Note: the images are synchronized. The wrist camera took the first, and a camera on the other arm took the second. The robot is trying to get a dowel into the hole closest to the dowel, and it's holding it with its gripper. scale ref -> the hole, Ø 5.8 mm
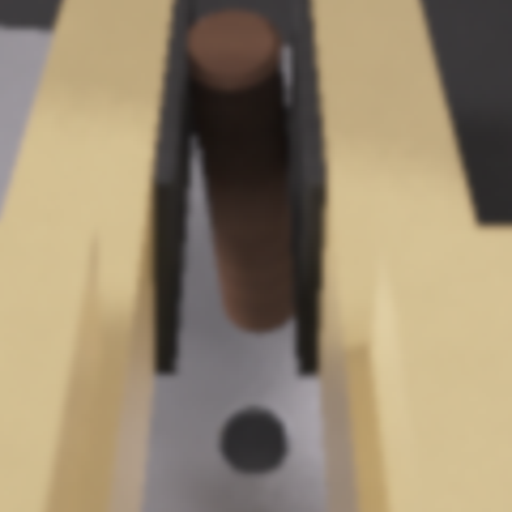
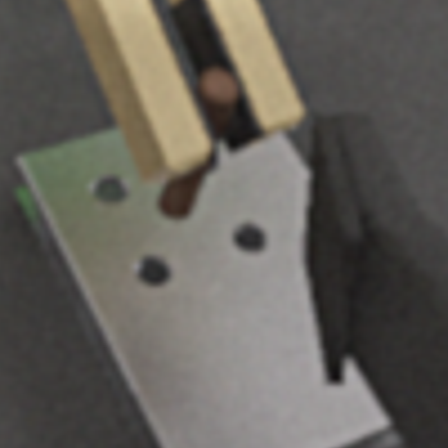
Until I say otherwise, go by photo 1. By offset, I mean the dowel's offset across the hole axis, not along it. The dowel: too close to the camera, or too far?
Too far
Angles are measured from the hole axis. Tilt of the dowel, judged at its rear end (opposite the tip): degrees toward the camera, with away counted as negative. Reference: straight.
-4°
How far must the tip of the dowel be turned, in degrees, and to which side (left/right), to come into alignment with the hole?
4 degrees, left
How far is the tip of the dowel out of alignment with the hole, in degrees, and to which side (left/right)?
4 degrees, right
